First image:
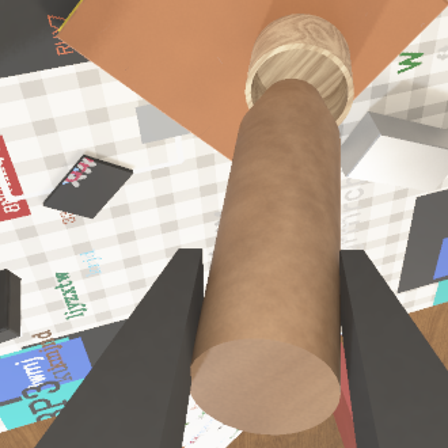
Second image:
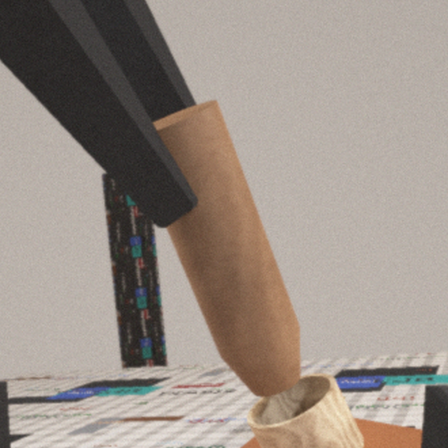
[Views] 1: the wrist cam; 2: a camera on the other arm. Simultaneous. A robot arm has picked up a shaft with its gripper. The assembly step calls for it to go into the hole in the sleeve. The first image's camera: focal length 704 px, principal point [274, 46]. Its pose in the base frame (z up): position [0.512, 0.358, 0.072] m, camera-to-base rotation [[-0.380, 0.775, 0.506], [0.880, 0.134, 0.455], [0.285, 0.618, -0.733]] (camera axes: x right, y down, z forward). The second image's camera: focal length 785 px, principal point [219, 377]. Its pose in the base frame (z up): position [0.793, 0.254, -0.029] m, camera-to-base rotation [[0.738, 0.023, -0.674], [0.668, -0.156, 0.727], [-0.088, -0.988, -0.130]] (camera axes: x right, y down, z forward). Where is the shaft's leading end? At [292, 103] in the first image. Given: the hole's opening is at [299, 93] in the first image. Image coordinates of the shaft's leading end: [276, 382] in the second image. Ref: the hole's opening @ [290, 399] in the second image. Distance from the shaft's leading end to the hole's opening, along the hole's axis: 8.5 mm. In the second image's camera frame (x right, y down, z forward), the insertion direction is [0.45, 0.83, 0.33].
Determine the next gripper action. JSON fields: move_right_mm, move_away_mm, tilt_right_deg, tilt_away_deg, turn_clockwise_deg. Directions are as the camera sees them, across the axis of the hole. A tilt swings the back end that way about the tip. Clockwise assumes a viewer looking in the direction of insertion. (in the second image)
{"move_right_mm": 1.7, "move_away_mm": 1.3, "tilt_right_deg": -5, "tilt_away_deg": 4, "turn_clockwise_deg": 0}
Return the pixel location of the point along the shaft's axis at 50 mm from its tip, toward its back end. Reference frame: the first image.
[280, 225]
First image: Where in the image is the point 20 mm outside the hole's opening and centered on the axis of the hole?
[298, 126]
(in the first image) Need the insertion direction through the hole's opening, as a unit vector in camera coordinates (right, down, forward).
[0.05, -0.40, 0.91]
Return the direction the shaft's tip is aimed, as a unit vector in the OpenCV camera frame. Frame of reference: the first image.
[0.08, -0.50, 0.86]
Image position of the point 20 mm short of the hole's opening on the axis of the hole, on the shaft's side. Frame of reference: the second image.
[265, 350]
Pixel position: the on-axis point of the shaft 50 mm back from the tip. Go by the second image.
[223, 248]
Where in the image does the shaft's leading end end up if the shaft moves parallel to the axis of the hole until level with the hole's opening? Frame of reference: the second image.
[286, 403]
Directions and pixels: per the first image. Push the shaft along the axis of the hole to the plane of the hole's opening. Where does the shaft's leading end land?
[293, 90]
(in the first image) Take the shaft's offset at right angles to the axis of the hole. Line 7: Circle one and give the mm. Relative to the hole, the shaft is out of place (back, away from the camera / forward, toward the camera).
Forward, toward the camera, 1.0 mm
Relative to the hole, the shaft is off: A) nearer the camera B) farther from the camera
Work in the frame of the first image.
A
